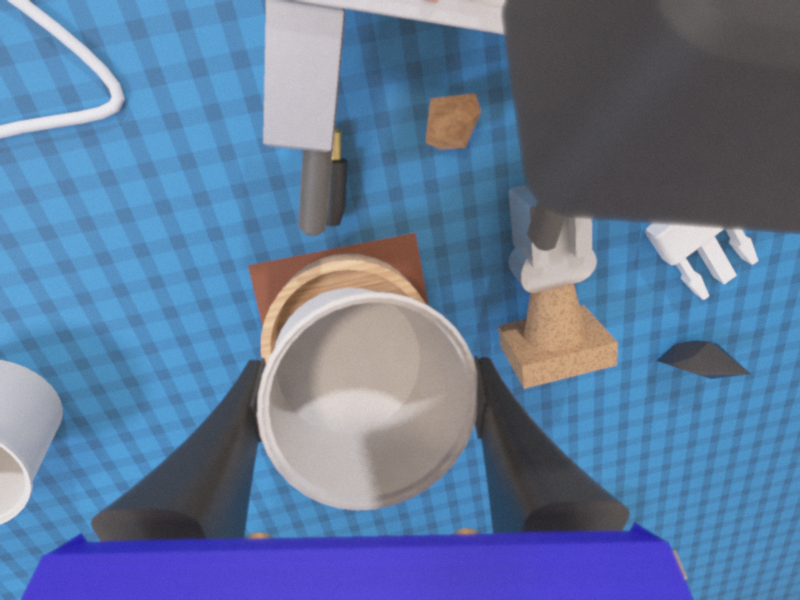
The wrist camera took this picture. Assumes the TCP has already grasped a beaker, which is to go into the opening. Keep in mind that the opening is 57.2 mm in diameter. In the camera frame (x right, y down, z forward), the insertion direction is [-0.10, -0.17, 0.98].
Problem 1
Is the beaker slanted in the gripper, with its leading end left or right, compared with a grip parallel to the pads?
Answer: left
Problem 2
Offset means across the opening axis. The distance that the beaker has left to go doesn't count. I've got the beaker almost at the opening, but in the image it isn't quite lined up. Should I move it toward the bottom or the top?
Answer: bottom
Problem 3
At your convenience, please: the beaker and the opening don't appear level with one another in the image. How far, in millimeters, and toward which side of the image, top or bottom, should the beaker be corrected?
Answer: Toward the bottom, 1.1 mm
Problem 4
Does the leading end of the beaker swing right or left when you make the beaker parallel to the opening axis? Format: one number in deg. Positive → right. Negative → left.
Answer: 8
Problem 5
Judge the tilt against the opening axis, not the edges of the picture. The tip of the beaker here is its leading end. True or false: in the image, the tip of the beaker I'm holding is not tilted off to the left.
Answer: False
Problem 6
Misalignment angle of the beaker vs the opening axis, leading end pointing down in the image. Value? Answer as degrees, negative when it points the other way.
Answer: 1
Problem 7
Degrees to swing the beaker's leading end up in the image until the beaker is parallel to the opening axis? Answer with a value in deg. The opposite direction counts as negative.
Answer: 1
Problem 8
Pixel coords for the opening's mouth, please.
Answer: (349, 347)
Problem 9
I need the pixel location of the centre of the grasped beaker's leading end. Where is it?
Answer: (349, 362)
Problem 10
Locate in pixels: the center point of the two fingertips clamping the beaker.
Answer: (370, 374)
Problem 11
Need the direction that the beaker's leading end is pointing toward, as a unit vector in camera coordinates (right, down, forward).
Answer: [-0.24, -0.14, 0.96]
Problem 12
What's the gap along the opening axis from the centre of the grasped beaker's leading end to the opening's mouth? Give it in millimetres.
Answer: Unclear when looking along the axis: probably 7 to 27 mm. A side view would settle it.
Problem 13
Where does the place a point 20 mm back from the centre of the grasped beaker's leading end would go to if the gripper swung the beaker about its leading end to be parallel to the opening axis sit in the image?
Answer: (350, 382)
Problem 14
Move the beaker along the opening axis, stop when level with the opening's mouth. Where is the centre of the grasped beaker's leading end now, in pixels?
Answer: (349, 344)
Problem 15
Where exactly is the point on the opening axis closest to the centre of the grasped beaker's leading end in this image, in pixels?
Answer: (350, 365)
